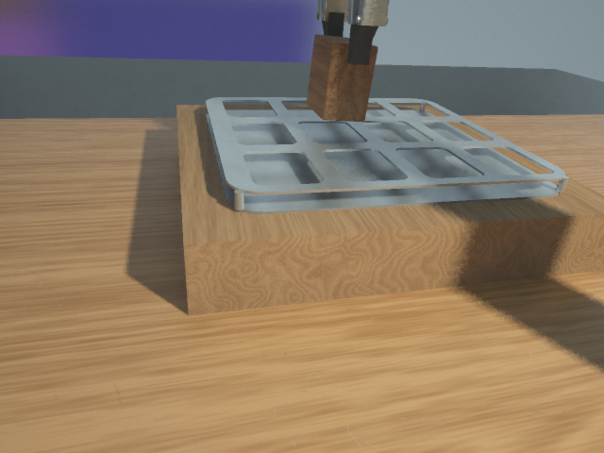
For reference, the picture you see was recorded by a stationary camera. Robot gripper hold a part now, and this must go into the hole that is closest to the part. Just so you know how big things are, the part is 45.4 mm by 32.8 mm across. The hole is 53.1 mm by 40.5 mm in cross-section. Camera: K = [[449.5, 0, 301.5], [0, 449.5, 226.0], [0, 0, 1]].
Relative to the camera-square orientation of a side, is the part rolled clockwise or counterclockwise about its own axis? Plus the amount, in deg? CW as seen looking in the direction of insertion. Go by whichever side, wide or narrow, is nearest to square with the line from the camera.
counterclockwise, 20 degrees
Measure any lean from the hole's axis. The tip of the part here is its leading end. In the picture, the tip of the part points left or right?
left
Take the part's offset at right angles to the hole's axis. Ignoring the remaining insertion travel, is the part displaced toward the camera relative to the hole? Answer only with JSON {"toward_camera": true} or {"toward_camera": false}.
{"toward_camera": false}
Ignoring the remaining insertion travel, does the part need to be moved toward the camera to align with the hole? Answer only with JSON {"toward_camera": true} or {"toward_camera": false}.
{"toward_camera": true}
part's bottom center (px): (334,112)
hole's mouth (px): (331,131)
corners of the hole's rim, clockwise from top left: (296,121), (345,120), (370,142), (315,143)
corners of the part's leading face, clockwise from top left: (306,104), (344,106), (364,122), (322,119)
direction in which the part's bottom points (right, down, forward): [-0.12, 0.88, 0.47]
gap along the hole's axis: 1.19 cm
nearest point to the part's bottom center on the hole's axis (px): (333,115)
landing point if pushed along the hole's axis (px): (332,128)
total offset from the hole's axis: 0.83 cm
